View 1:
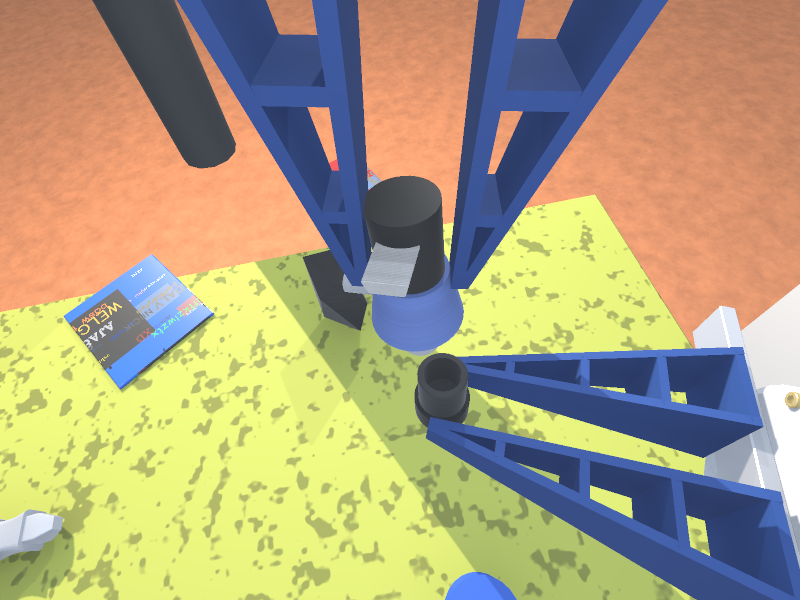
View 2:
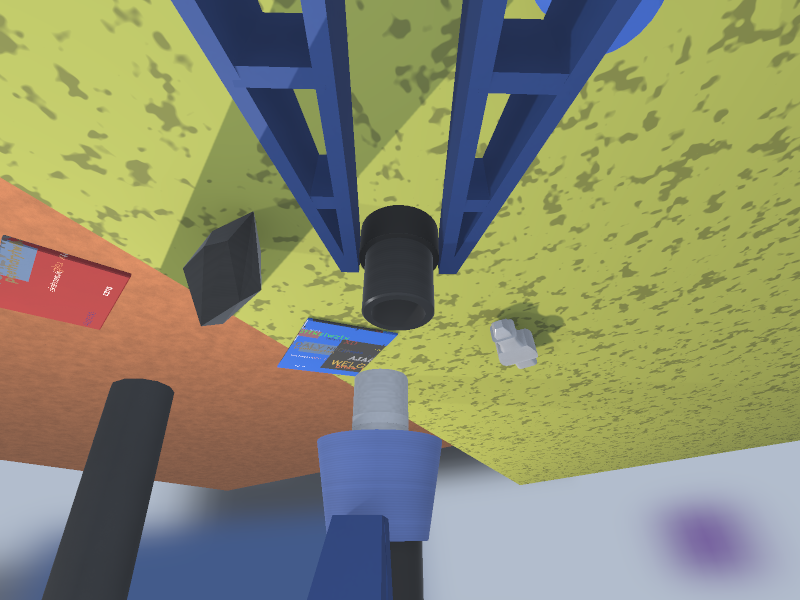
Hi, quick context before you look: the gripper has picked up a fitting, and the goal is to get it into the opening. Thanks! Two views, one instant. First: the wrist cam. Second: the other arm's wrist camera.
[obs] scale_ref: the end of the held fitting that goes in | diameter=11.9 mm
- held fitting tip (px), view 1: (421,340)
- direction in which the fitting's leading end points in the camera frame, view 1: [0.11, 0.61, 0.79]
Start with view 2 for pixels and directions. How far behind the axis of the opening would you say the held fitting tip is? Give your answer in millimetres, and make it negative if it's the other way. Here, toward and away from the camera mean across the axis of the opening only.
8
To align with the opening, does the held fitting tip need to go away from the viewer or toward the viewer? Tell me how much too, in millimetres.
8 mm toward
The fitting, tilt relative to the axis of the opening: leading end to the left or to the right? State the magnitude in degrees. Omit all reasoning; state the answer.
1.0 degrees left
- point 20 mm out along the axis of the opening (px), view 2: (396,400)
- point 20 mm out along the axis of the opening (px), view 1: (443,339)
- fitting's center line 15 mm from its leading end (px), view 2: (380,446)
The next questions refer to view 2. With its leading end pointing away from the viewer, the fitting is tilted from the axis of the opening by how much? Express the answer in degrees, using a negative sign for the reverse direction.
-2.8
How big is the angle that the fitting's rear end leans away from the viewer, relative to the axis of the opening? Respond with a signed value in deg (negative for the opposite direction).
2.8
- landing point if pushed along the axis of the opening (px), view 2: (383,330)
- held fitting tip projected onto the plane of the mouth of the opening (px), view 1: (421,360)
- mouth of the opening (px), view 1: (442,374)
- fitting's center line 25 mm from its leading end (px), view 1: (413,287)
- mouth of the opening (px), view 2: (398,314)
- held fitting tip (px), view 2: (381,377)
